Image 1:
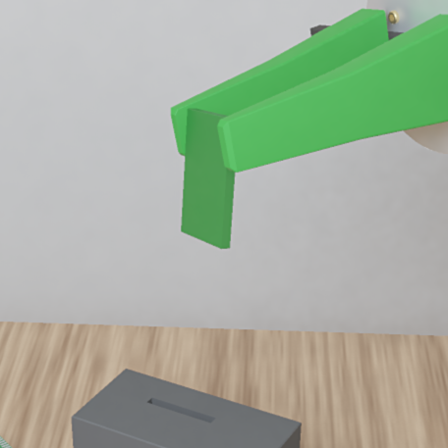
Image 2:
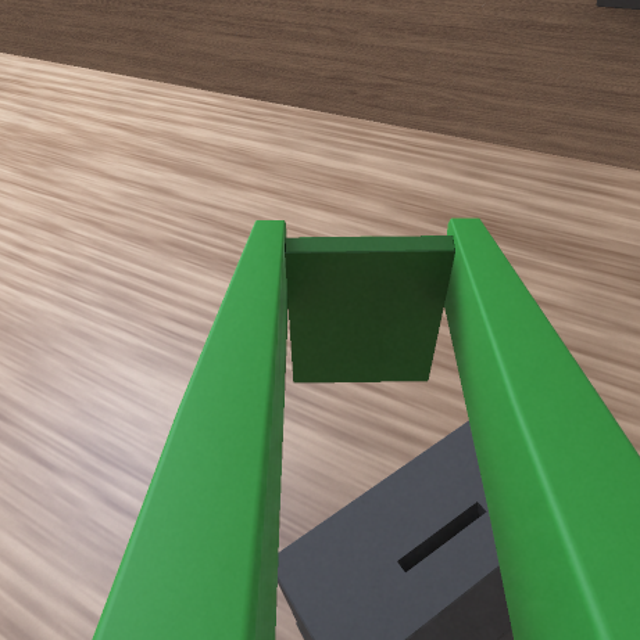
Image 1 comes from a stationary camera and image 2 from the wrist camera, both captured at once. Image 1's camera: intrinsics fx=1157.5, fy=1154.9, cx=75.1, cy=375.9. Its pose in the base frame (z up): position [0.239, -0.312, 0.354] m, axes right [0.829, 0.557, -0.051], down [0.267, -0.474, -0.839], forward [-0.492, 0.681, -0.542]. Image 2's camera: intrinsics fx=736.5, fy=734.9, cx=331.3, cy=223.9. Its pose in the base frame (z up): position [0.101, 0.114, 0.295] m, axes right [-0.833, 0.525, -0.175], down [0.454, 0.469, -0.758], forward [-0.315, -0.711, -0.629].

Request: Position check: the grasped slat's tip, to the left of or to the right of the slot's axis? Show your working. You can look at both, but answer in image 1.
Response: Bottom at x=204, y=240, slot at x=180, y=410
Gap along the axis ≈ 80.2 mm
Pushed straight in, it lands at x=202, y=422
Its miss has a component of 22.0 px to the right
Scale that way ≈ 2.52 px/mm
Offset = 22.0 / 2.52 = 8.7 mm
Answer: right
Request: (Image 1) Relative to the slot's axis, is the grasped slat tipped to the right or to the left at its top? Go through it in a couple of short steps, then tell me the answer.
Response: Bottom at x=204, y=240
30 mm back along its center line: x=209, y=156
If it were straight, that would be at x=205, y=161
The difference has a component of 4.6 px to the right
At about 2.9 px/mm, that's 4.6 / 2.9 = 1.6 mm
Its top leans asin(1.6 / 30) = 3° that way, so its bottom points to the left
Answer: right
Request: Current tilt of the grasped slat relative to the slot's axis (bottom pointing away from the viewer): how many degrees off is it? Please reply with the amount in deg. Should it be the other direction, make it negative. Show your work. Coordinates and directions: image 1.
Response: If it were straight, the grasped slat would be seen about 64° from end-on
It's seen about 77° from end-on
Its top leans 77 - 64 = 13° away from the viewer, so its bottom points toward the viewer
Answer: -13
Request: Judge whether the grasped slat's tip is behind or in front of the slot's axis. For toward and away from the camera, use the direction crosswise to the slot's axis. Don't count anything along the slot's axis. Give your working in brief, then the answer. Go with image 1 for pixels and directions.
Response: Image 1: bottom at x=204, y=240, slot at x=180, y=410
Image 2: bottom at x=360, y=375, slot at x=442, y=536
Let g be the gap along the axis, d the offset away from image 1's camera, and s the offset to the right in image 1
s ≈ 8.7 mm
In image 1 it looks 61.0 mm out along the axis: 0.82 g + 0.57 d - 0.01 s = 61.0
In image 2 it looks -11.8 mm across the axis (right is positive): 0.86 d - 0.52 s = -11.8
Solving: g = 80.4 mm, d = -8.5 mm
Answer: in front
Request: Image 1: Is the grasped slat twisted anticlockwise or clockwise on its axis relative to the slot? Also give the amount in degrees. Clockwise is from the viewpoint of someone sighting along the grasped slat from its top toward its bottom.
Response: clockwise, 32°
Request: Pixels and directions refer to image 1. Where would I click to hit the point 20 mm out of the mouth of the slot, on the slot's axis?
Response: x=180, y=368
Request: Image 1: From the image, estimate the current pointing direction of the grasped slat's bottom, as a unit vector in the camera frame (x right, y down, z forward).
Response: [-0.02, 0.94, 0.34]
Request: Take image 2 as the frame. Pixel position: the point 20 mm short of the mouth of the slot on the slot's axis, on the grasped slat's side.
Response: x=436, y=499
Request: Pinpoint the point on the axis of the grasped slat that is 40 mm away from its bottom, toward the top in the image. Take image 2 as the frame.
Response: x=368, y=260
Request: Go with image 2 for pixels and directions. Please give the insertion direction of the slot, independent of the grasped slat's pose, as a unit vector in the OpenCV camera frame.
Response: [0.17, 0.76, 0.63]
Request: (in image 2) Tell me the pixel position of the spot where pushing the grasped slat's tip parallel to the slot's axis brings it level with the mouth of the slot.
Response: x=402, y=551
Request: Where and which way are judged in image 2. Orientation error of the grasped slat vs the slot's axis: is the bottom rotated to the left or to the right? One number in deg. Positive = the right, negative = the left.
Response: -9
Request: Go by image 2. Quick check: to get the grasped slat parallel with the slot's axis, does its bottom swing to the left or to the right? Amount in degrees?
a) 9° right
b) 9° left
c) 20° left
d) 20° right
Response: a
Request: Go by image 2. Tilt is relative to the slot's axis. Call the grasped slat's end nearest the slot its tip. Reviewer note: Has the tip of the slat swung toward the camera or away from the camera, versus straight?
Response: The tip has swung 10° away from the camera.
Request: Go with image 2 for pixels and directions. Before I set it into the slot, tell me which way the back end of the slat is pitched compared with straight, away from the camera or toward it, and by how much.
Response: Toward the camera by 10°
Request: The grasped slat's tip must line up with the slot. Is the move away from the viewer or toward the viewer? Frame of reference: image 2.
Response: away
